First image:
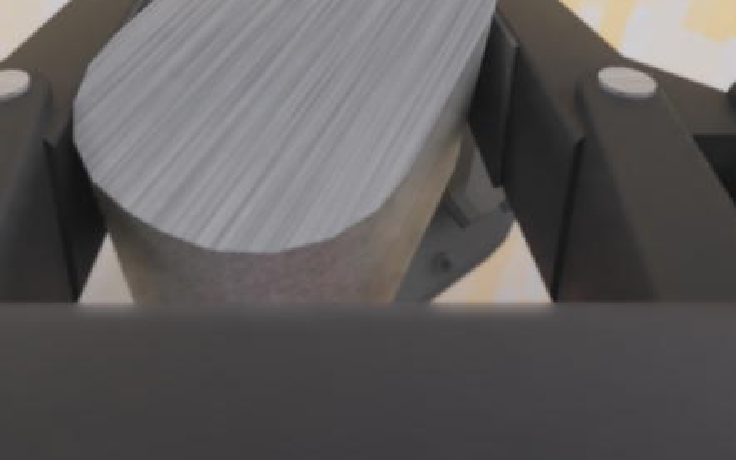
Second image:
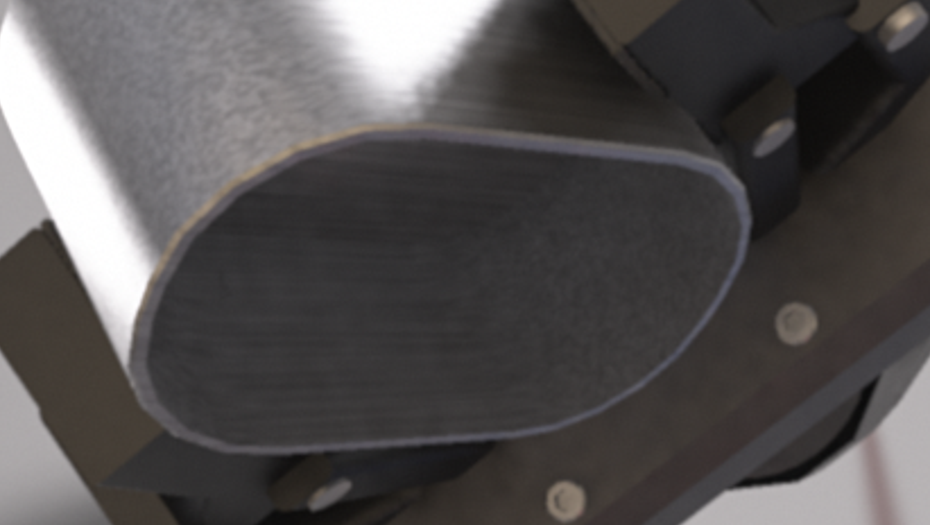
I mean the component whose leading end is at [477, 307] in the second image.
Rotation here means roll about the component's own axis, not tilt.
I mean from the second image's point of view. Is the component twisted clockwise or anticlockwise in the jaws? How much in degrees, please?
30 degrees anticlockwise
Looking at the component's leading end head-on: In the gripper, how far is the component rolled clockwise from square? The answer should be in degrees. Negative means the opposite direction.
-30
